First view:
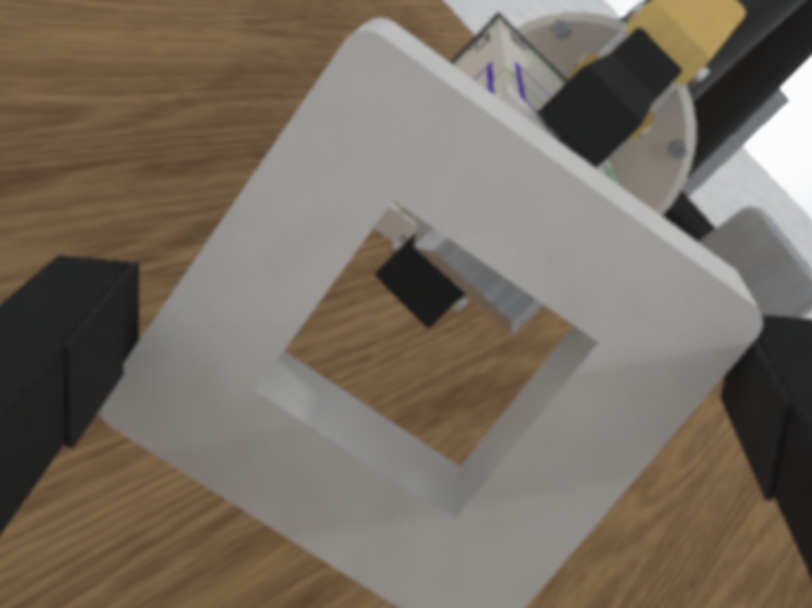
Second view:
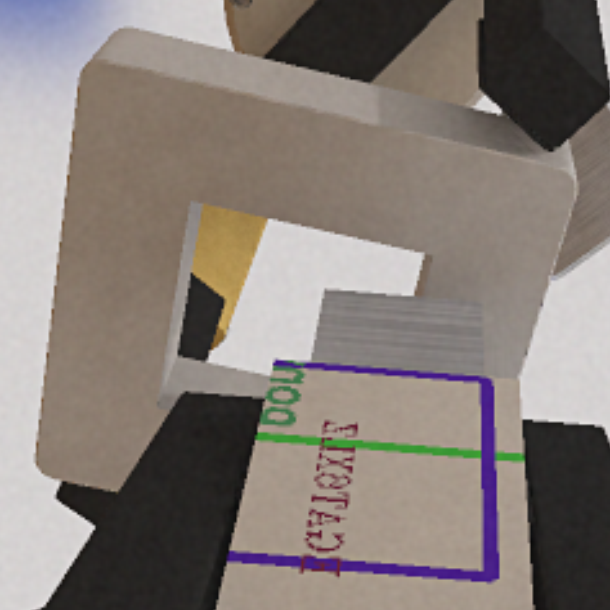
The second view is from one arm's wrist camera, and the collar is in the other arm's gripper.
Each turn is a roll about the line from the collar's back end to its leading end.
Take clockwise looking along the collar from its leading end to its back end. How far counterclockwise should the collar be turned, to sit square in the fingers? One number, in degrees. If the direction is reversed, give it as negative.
-31

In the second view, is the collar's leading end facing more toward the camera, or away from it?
Toward

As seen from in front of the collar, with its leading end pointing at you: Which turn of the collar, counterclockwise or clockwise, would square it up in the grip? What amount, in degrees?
Clockwise, 31°
